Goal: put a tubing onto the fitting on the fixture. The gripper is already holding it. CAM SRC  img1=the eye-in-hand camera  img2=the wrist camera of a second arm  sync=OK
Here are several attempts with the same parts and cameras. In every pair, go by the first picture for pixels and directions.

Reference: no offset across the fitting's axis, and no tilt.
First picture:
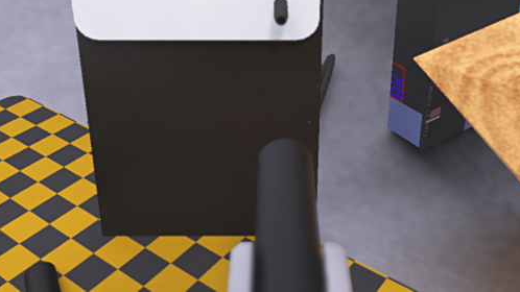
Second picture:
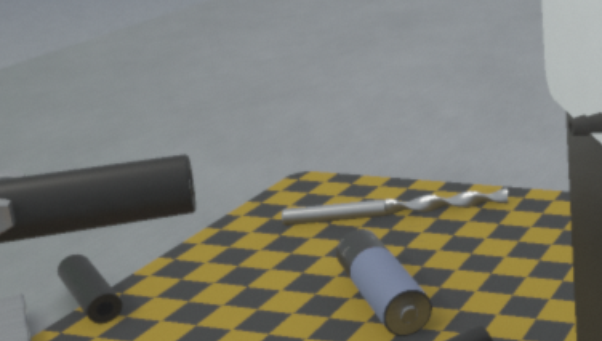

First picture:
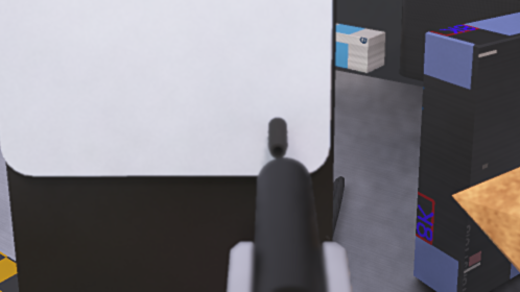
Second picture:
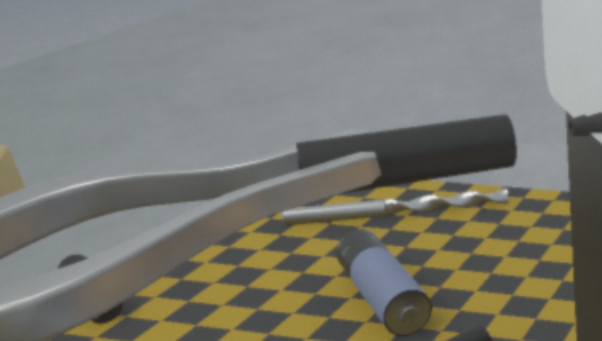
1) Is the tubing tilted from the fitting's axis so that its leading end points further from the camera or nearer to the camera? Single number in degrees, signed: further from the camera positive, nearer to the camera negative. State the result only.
0.2
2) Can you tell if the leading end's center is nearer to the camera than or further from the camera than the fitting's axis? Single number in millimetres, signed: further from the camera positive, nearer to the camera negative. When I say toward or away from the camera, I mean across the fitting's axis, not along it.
0
